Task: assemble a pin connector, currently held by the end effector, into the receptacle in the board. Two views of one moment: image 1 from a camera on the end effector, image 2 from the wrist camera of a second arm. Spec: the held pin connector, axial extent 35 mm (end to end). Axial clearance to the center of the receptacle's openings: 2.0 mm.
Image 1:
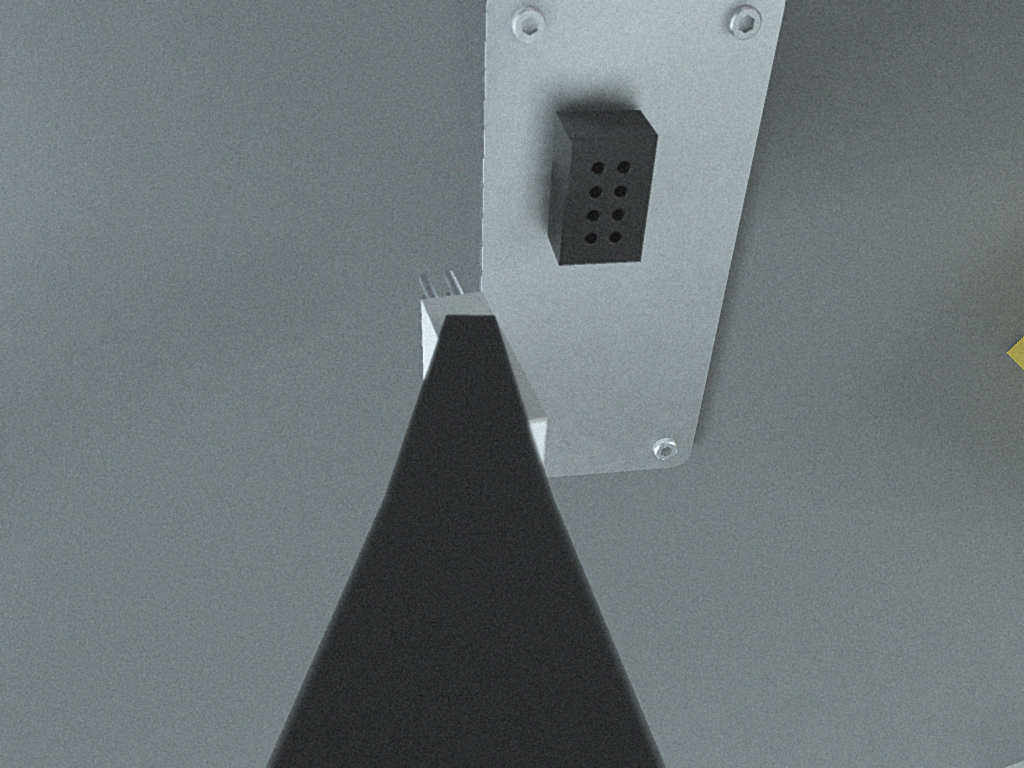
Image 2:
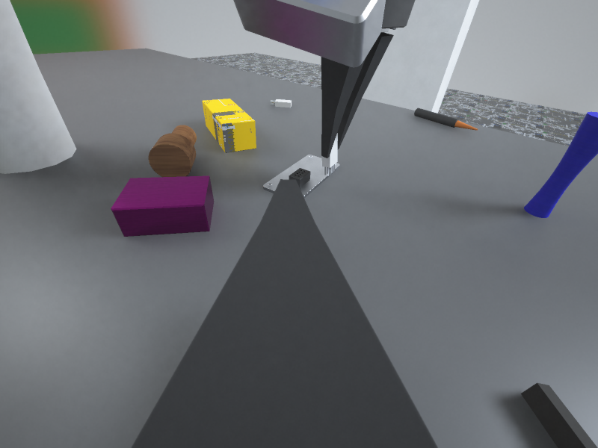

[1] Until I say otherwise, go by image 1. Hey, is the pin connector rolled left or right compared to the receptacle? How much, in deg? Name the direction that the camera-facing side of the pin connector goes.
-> 0°
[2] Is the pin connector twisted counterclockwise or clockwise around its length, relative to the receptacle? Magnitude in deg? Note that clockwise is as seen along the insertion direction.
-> 0°
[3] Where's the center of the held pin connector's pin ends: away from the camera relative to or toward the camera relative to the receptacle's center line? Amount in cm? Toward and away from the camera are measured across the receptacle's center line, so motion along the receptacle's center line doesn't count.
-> 0.6 cm away
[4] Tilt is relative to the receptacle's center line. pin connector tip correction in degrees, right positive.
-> 8
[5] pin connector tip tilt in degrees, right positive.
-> -8
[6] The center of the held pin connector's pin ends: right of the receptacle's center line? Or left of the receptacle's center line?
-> left
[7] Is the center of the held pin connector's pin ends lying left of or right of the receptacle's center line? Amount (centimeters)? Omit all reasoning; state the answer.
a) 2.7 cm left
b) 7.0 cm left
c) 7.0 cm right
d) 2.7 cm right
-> a
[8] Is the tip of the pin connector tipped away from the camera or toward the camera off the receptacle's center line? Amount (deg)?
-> 3° toward
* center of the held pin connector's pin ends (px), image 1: [436, 308]
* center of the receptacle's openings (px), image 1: [607, 204]
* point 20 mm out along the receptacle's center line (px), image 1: [646, 280]
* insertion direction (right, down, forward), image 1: [-0.15, -0.61, 0.78]
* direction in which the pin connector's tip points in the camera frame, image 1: [-0.30, -0.60, 0.75]
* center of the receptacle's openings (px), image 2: [300, 173]
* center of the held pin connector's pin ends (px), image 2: [329, 173]
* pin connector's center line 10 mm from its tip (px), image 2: [329, 162]
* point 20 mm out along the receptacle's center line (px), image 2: [301, 153]
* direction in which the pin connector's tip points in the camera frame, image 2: [0.07, 0.83, 0.56]
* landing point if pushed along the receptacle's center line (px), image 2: [329, 175]
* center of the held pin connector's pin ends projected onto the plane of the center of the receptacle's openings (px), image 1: [435, 300]
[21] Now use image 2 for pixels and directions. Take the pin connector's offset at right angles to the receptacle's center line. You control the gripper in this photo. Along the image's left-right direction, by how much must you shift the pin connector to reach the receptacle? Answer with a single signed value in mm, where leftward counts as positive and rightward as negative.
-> +27 mm
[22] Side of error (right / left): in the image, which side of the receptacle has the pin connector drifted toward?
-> Right
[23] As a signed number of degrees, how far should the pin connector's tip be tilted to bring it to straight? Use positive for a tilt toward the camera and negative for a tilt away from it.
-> -4°
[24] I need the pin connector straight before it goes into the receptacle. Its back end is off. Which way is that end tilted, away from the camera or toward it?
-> Away from the camera.
